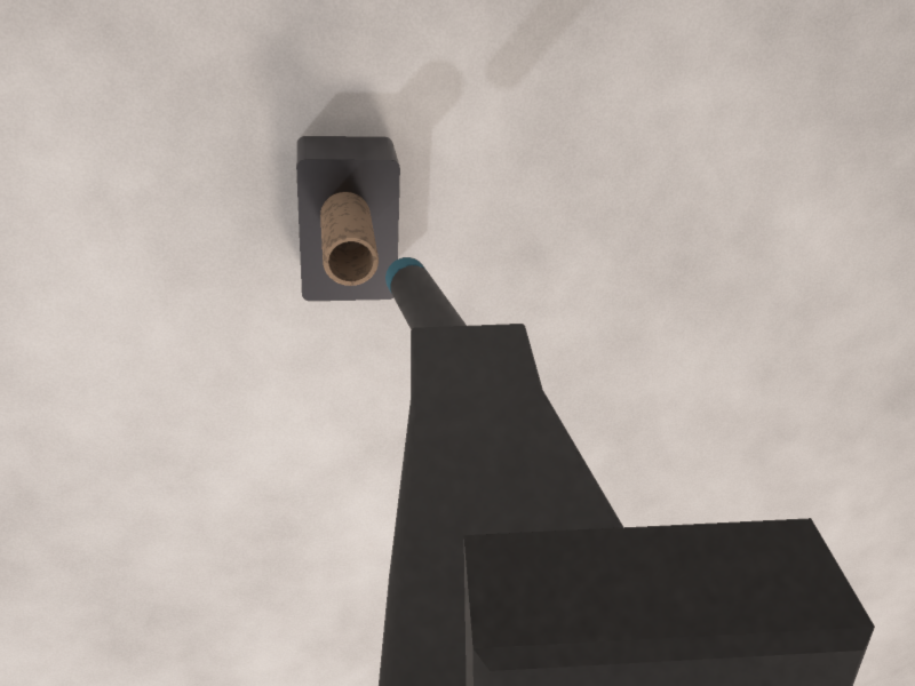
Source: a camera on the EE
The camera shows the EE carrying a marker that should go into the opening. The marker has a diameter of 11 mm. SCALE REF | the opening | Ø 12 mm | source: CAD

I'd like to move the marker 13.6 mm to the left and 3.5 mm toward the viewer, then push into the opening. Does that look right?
Not yet. Swing the marker's rear end 6° to the left and 9° away from the viewer, pivoting on its leading end. Then make that move, and guide it straight in.
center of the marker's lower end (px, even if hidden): (405, 276)
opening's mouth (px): (350, 261)
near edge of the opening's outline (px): (347, 241)
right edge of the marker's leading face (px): (421, 272)
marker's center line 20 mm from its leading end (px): (420, 299)
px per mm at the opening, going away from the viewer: 3.4
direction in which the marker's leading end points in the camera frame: [-0.24, -0.36, 0.90]
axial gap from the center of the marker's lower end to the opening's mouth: 6.9 mm
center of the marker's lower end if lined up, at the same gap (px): (352, 273)
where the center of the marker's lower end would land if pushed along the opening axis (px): (402, 264)
